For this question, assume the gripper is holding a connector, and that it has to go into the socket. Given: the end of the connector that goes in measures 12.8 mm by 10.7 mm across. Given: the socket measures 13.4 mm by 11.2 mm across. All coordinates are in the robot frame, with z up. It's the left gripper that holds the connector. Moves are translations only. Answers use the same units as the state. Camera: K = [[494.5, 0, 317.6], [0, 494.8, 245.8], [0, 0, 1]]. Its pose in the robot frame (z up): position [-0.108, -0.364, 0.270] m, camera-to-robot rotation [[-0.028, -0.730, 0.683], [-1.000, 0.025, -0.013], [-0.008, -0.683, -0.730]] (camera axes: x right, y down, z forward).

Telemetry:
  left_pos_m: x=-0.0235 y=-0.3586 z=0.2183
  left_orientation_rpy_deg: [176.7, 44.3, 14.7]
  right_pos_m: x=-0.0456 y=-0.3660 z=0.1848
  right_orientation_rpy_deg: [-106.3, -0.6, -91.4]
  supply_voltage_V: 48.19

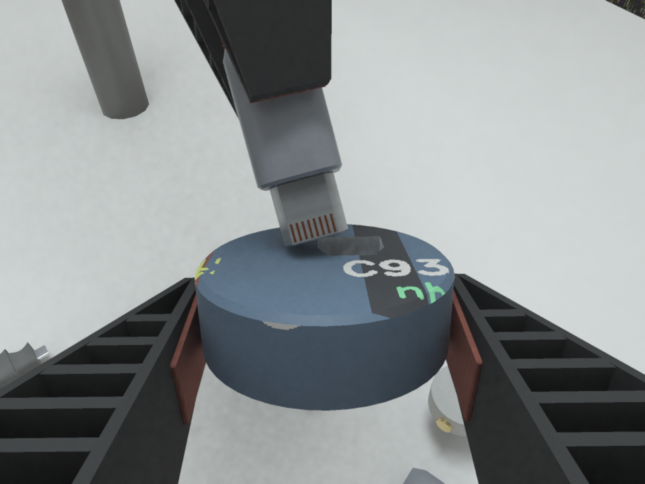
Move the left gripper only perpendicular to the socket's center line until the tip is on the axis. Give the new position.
x=-0.0207 y=-0.3655 z=0.2169
